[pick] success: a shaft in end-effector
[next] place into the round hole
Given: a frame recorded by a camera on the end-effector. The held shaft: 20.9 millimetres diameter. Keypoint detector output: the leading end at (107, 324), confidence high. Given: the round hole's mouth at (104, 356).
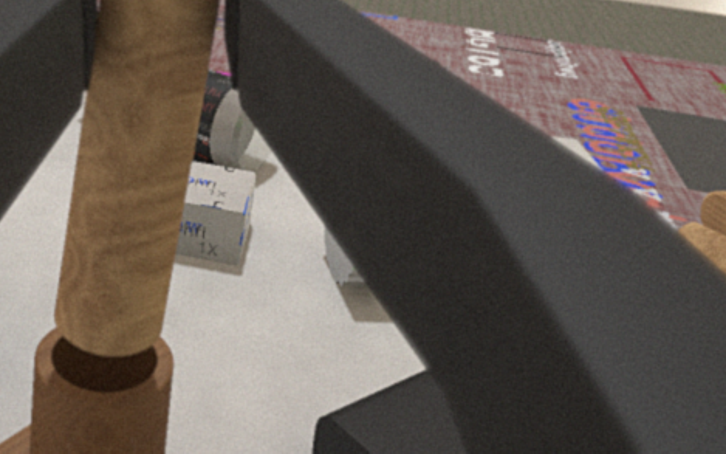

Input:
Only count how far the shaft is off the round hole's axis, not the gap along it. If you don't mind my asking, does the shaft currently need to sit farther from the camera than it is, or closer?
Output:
farther
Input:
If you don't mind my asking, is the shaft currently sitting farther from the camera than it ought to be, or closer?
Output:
closer
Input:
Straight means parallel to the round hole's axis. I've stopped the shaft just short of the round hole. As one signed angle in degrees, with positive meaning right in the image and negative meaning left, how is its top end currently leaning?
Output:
4°
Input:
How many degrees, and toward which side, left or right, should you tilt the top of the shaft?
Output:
4 degrees, left
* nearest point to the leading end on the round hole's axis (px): (108, 311)
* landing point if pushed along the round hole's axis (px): (103, 370)
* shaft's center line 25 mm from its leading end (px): (126, 206)
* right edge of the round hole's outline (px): (157, 359)
